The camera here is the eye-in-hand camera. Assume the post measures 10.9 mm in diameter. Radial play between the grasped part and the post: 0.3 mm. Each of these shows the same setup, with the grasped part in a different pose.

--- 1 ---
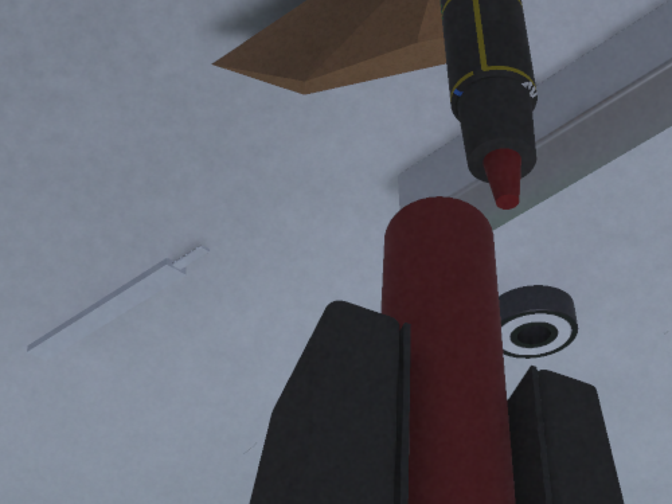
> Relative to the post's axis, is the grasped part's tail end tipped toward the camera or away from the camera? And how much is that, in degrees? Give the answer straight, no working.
17° toward

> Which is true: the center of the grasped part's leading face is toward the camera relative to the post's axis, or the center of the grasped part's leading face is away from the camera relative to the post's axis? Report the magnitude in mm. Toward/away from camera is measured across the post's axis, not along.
0.5 mm away

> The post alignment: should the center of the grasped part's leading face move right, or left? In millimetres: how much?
9.8 mm right
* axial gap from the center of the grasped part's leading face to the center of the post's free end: 5.0 mm

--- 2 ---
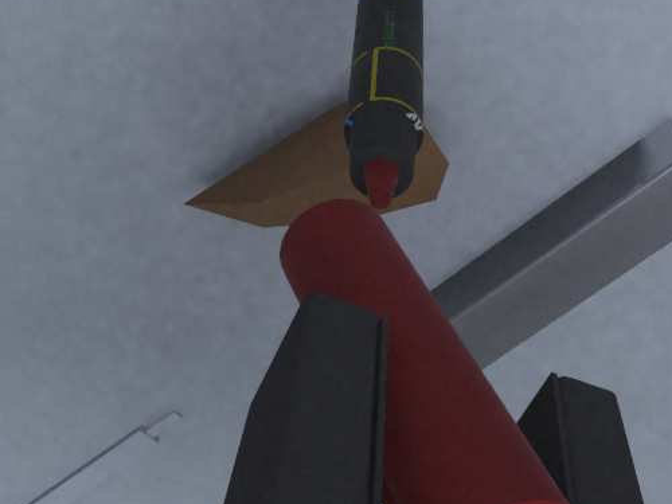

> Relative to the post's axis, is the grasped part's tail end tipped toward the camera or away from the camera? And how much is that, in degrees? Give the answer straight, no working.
5° toward

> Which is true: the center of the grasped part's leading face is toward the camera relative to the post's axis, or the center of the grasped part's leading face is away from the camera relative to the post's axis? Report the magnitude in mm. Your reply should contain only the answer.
5.0 mm toward

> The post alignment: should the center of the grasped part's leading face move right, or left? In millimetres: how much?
5.9 mm right
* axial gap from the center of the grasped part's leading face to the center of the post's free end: 19.4 mm

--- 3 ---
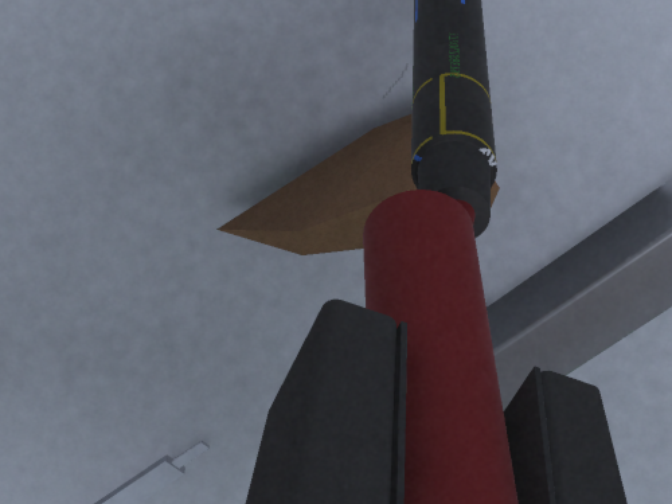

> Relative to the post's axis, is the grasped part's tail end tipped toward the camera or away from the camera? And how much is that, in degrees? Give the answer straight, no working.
2° away

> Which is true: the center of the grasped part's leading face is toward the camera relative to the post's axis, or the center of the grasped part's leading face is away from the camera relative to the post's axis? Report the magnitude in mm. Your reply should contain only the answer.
2.7 mm toward

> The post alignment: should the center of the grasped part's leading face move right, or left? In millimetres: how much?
5.2 mm right
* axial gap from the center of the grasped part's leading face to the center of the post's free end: 0.7 mm

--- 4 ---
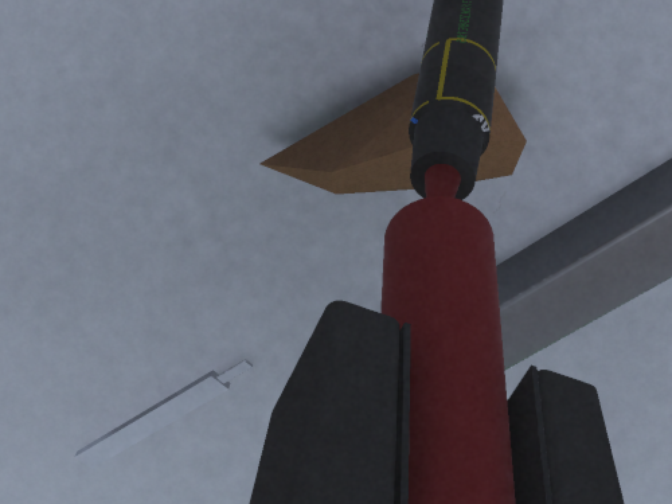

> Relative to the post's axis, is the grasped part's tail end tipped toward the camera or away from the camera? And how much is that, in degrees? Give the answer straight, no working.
4° toward

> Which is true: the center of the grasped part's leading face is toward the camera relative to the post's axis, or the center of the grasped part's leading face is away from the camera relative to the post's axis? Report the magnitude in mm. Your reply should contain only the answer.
4.0 mm toward

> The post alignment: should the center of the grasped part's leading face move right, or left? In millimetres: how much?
0.8 mm left
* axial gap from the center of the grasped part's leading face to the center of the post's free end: 11.8 mm

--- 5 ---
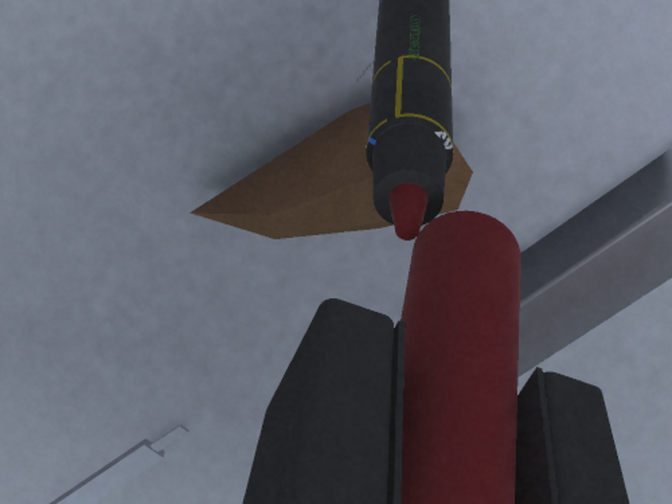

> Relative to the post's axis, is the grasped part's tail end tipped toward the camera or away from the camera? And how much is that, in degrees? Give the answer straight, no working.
5° toward

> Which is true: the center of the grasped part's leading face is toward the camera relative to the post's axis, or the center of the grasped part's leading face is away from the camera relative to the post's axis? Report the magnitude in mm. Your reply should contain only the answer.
3.6 mm away

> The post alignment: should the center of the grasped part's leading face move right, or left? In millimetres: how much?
8.0 mm left
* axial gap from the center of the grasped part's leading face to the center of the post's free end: 0.9 mm

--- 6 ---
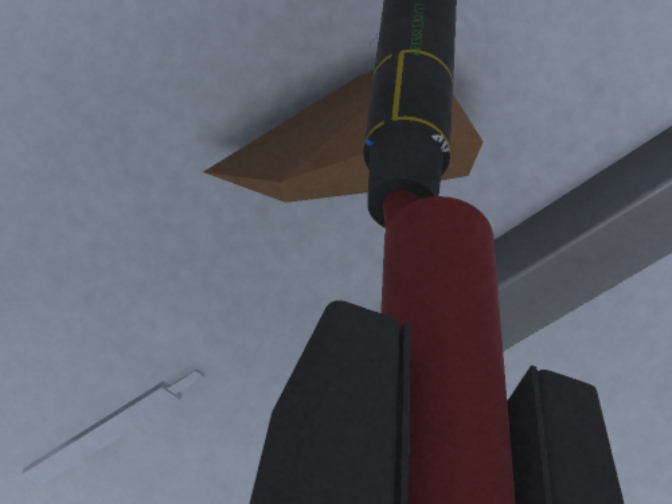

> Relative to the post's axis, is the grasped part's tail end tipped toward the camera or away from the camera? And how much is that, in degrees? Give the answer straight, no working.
6° toward

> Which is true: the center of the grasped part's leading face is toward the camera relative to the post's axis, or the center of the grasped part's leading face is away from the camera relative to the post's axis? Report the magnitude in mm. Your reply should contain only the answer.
1.3 mm toward

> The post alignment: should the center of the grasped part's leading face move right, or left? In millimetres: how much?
5.4 mm left
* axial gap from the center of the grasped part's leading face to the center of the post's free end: 0.9 mm

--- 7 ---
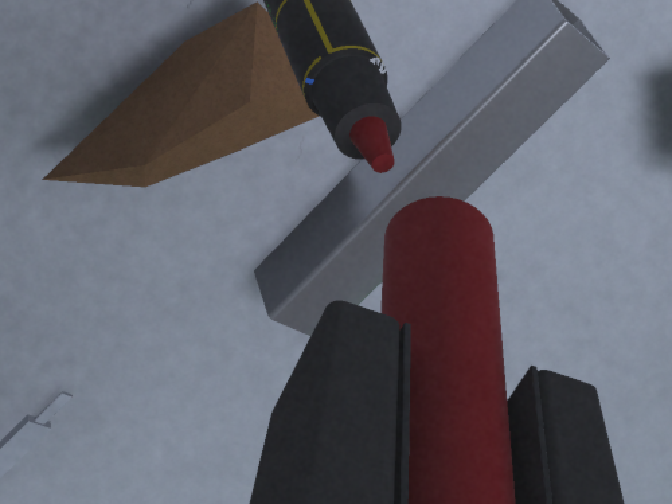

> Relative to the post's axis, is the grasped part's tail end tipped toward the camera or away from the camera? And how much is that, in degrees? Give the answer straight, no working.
13° toward

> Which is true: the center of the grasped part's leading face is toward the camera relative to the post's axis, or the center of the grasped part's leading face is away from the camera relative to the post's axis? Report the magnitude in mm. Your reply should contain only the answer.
5.8 mm away

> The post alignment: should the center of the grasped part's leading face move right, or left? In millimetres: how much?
2.3 mm left
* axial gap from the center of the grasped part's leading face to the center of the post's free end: 12.3 mm

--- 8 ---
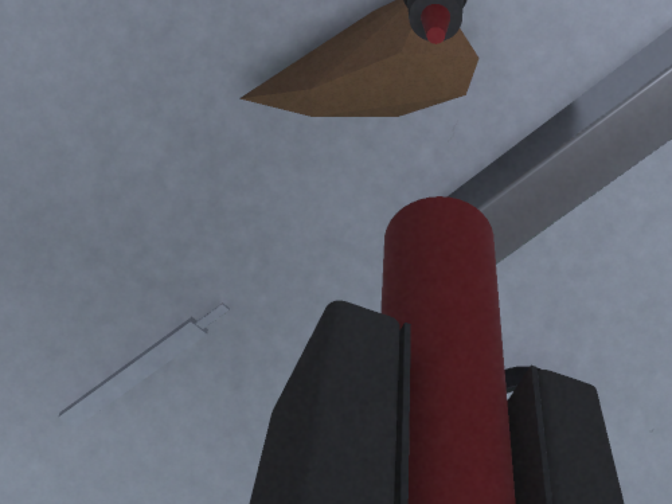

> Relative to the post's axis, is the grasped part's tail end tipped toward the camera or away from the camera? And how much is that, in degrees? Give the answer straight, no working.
0°

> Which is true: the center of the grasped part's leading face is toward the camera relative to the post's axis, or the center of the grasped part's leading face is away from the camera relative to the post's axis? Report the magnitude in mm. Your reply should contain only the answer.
0.0 mm

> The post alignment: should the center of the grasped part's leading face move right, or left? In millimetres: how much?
0.0 mm
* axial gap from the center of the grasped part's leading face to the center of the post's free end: 62.1 mm
